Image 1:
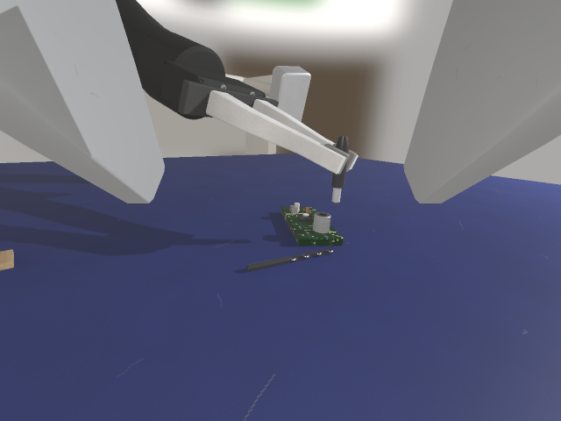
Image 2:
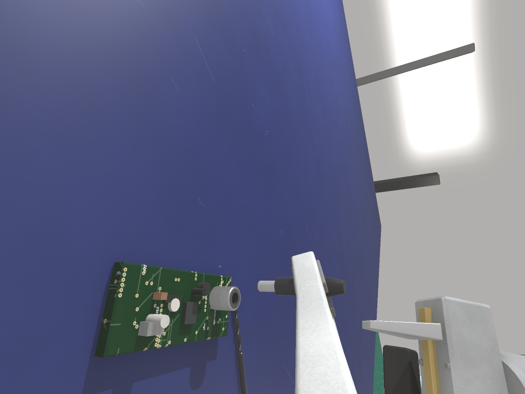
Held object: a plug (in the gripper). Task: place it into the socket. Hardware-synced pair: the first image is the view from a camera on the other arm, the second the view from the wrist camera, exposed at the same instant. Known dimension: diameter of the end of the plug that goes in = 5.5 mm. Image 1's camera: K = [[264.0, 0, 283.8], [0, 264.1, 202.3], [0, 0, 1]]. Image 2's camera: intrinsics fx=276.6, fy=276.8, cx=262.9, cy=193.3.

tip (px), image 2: [258, 286]
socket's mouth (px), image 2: [235, 298]
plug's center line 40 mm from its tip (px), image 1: [342, 143]
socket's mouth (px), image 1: [322, 214]
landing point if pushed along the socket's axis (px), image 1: [333, 217]
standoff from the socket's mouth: 11 mm
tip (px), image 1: [335, 202]
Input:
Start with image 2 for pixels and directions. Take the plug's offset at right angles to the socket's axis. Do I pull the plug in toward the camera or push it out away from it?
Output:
Pull it in toward the camera, 6 mm.
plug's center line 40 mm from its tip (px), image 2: [335, 286]
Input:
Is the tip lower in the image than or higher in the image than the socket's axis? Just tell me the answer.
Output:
higher
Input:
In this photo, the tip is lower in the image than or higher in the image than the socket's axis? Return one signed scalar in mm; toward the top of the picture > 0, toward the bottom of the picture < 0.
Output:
6
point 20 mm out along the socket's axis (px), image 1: [325, 187]
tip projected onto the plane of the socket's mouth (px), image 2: [241, 285]
